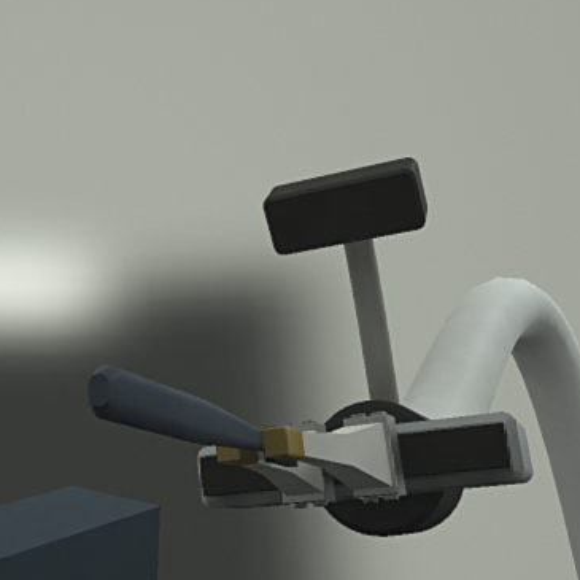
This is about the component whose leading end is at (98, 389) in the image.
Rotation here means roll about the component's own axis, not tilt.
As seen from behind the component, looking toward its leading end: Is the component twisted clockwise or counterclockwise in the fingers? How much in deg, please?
Counterclockwise, 4 degrees

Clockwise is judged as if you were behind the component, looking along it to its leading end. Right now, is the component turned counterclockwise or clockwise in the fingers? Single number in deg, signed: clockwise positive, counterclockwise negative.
-4
